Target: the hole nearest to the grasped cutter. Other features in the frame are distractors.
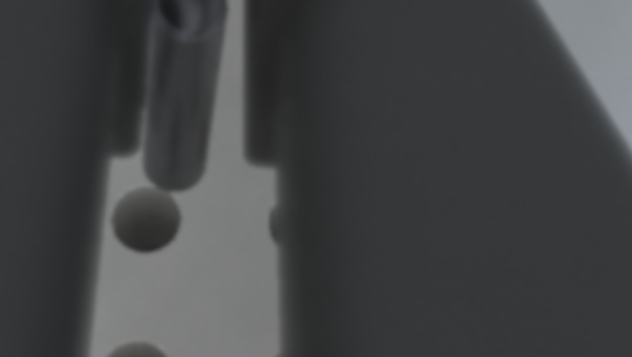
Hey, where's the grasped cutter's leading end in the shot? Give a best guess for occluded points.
(174, 164)

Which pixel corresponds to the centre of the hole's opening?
(146, 218)

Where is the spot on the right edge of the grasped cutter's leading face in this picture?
(199, 161)

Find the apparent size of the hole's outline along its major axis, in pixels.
70

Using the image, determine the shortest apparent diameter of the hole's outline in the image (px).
66

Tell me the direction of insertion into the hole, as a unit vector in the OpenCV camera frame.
[0.02, 0.56, 0.83]

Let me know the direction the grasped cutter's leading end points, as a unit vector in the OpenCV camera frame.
[-0.07, 0.56, 0.83]

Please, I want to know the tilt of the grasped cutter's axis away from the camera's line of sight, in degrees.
23

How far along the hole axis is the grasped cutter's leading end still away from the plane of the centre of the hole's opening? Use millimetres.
18.8 mm

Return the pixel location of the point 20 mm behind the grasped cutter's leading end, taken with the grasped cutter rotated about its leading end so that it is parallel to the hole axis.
(166, 90)

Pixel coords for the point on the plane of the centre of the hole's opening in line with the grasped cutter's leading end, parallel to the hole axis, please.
(180, 222)

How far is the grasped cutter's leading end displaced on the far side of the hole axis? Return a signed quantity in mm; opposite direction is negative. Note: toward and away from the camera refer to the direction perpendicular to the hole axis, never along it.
-1.3

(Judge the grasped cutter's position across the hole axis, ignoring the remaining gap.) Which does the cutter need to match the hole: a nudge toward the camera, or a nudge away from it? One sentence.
It needs a nudge away from the camera.

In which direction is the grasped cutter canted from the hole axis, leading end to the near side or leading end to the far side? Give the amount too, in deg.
1° to the far side

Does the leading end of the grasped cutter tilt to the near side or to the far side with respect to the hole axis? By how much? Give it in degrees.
1° to the far side

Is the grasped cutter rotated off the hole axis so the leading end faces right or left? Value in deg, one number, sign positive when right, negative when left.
-5

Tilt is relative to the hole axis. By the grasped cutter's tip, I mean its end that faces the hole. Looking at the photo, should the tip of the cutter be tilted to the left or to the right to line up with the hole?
To the right.

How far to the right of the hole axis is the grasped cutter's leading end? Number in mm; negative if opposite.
4.3
